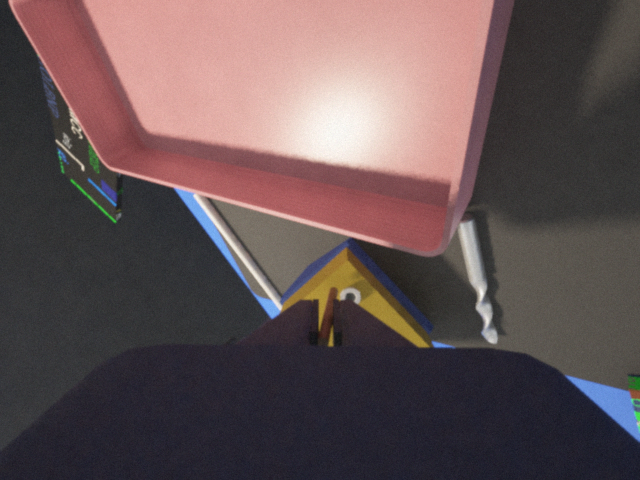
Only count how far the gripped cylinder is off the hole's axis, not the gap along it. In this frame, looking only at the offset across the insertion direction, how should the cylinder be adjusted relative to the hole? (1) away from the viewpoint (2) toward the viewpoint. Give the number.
1

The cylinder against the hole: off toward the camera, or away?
toward the camera

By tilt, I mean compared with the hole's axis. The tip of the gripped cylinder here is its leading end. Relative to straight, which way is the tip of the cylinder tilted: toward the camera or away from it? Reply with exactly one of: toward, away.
toward

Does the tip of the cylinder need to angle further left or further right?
Further left

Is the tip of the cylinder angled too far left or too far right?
Too far right

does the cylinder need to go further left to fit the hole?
no

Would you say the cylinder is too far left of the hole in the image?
Yes
